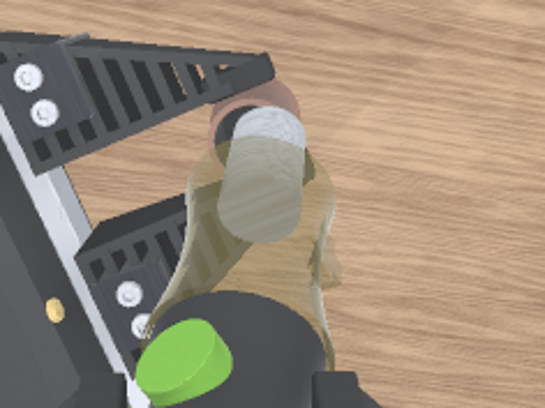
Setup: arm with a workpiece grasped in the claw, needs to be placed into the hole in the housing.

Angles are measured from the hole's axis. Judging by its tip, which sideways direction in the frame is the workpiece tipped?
Right
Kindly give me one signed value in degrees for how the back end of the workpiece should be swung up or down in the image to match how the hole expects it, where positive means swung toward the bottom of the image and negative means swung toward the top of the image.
-19°
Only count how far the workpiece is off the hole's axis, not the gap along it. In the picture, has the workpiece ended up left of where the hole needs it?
No
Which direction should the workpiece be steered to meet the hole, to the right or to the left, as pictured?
It should be steered to the left.
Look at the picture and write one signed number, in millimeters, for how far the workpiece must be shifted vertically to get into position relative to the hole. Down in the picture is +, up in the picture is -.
+1.8 mm
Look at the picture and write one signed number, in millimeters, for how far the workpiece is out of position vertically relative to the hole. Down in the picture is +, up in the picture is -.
-1.8 mm
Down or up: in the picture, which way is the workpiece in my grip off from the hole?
up
